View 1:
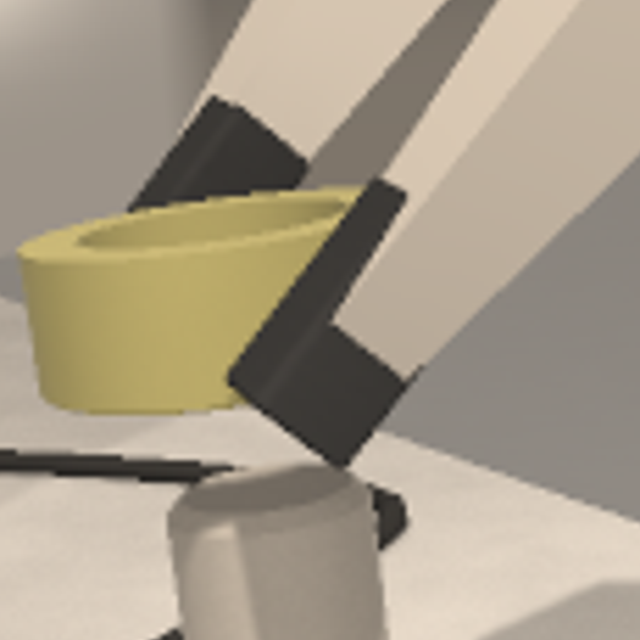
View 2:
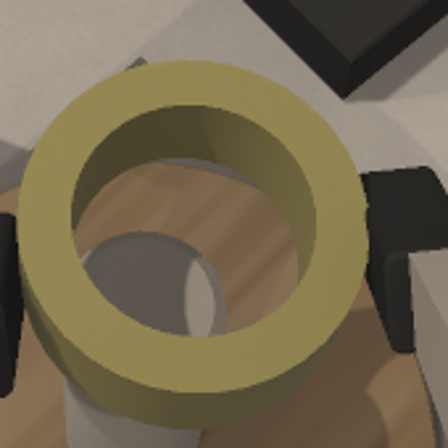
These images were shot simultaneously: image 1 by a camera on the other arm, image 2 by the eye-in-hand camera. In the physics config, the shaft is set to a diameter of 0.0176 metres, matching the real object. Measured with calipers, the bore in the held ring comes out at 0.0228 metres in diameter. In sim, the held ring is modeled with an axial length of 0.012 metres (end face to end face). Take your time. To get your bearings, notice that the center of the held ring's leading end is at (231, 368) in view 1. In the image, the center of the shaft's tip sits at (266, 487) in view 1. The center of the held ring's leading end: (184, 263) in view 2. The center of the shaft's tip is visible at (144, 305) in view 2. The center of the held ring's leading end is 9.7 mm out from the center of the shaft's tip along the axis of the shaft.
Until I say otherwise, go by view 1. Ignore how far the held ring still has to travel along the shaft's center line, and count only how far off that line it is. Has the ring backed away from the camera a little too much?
Yes
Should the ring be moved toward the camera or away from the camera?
toward the camera
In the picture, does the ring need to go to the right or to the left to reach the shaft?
It needs to go to the right.
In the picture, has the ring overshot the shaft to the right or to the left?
It has overshot to the left.
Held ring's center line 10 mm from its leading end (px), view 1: (215, 250)
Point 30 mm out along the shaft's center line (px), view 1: (218, 126)
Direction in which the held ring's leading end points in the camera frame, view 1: [0.13, 0.96, 0.26]
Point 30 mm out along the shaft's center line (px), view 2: (155, 187)
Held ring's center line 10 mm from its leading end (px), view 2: (192, 224)
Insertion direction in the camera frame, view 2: [-0.04, 0.55, 0.84]
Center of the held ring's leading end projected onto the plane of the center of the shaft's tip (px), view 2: (179, 296)
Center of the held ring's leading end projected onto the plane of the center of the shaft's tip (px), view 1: (246, 479)
